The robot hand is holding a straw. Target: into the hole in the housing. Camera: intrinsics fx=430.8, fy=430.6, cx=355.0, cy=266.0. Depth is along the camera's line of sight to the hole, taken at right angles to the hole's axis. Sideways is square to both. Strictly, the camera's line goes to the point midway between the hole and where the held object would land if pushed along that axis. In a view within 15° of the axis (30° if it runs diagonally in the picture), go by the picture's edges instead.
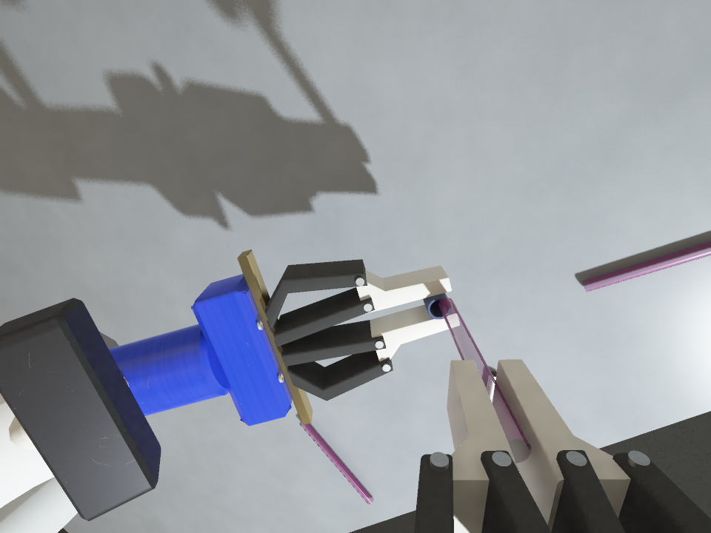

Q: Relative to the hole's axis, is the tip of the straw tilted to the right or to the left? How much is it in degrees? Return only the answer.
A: 0 degrees
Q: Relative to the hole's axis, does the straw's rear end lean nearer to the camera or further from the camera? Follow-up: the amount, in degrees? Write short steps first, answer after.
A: Tip at (446, 304)
50 mm back along its center line: (466, 346)
If it were straight, that would be at (469, 351)
The difference has a component of 5.7 px nearer to the camera
At about 2.12 px/mm, that's 5.7 / 2.12 = 2.7 mm
Its rear end leans asin(2.7 / 50) = 3° that way, so its tip points further from the camera
So: Nearer, 3 degrees
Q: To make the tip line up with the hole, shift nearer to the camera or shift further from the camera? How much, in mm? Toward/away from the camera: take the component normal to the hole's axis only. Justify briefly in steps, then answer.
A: Tip at (446, 304), hole at (439, 308)
Gap along the axis ≈ 0.4 mm
Pushed straight in, it lands at (446, 303)
Its miss has a component of 1.8 px nearer to the camera
Scale that way ≈ 1.73 px/mm
Offset = 1.8 / 1.73 = 1.0 mm
So: Further, 1.0 mm
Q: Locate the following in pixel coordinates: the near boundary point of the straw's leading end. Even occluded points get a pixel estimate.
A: (443, 297)
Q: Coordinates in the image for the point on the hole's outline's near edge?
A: (435, 300)
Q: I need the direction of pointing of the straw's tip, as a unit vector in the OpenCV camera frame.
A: [0.03, -0.27, 0.96]
